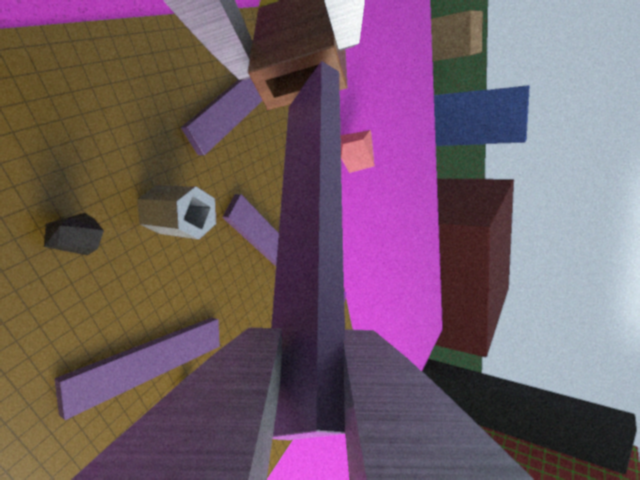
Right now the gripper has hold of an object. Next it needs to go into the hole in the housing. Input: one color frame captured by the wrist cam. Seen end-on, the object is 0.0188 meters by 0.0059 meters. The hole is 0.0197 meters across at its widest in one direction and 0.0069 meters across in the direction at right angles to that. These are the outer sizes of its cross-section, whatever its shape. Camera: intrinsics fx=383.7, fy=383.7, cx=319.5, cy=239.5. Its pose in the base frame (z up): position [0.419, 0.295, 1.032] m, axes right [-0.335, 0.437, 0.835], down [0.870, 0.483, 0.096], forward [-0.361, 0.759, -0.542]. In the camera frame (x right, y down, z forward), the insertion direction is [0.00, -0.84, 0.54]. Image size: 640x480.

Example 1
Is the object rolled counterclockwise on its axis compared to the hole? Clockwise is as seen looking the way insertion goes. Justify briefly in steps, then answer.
Across its tip, its midline runs from x=304, y=84 to x=321, y=94
Matched to the hole, that would run from x=309, y=81 to x=315, y=97
So it's rolled about 39° counterclockwise
So: Yes
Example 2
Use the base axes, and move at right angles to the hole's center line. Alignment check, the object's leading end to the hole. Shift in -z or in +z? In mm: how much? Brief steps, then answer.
Move right ≈ -4.4 mm, along [-0.32, 0.49, 0.81]
Move away from the camera ≈ 1.8 mm, along [0.18, 0.87, -0.46]
z: -4.4 × 0.81 + 1.8 × -0.46 = -4.4 mm
So: 4.4 mm -z
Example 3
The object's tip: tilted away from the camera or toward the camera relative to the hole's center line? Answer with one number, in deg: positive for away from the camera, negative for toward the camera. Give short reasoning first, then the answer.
If it were straight, the object would be seen about 36° from end-on
It's seen about 38° from end-on
Its back end leans 38 - 36 = 2° away from the camera, so its tip points toward the camera
So: -2
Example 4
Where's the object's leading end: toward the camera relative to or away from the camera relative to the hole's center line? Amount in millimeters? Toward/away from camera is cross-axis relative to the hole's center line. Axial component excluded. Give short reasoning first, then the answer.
Tip at x=312, y=89, hole at x=298, y=81
Gap along the axis ≈ 6.2 mm
Pushed straight in, it lands at x=313, y=76
Its miss has a component of 5.2 px toward the camera
Scale that way ≈ 2.87 px/mm
Offset = 5.2 / 2.87 = 1.8 mm
So: 1.8 mm toward
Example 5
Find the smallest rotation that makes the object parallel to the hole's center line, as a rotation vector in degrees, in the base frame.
[0, -1, -1]
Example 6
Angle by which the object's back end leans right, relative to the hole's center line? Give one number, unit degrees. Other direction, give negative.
0
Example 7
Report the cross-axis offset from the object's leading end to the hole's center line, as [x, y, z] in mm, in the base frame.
[1.8, -0.6, -4.4]
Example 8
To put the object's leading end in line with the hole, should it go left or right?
Left
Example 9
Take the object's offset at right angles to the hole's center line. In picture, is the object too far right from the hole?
Yes
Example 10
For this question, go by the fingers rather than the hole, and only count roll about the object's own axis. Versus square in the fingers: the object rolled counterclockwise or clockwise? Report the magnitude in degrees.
32° clockwise
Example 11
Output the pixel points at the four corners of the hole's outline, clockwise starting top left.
x=264, y=80, x=325, y=62, x=332, y=81, x=273, y=98
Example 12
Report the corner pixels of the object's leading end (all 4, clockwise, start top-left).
x=321, y=60, x=339, y=71, x=304, y=114, x=288, y=106
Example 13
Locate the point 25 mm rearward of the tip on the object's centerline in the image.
x=310, y=151
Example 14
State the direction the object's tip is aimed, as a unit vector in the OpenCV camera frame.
[0.01, -0.86, 0.52]
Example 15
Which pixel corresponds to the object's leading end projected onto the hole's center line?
x=297, y=93
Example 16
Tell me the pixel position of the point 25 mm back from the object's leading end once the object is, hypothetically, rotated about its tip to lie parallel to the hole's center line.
x=311, y=149
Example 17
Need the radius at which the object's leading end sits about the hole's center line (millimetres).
4.8
